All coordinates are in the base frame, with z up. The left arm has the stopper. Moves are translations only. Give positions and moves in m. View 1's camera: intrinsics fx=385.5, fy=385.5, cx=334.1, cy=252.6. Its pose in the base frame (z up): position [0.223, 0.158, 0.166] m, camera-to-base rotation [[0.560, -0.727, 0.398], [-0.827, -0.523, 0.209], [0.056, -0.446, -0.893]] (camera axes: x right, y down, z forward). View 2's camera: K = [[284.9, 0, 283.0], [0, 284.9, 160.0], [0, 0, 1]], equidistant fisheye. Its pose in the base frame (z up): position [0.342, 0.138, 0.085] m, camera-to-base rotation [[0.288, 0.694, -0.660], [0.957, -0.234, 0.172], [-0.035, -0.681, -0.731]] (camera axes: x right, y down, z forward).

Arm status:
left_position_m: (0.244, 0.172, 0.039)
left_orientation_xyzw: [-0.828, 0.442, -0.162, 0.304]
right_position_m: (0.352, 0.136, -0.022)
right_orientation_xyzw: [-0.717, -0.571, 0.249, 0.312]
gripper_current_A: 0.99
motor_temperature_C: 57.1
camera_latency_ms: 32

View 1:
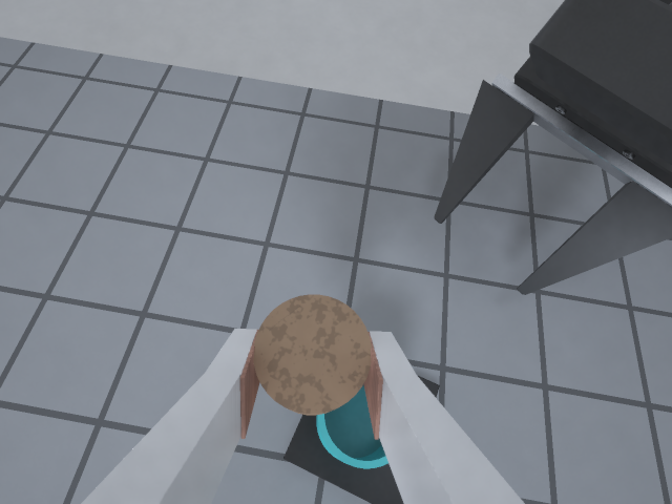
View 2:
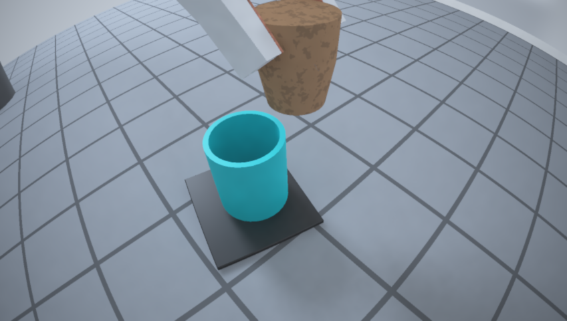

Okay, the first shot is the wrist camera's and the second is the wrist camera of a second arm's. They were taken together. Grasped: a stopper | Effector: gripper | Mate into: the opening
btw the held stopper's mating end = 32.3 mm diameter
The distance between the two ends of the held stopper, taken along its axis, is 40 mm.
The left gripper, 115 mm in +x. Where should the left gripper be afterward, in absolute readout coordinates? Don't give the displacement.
(0.359, 0.172, 0.039)
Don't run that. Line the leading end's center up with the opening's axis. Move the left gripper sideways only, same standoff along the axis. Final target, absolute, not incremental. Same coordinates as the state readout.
(0.245, 0.146, 0.039)
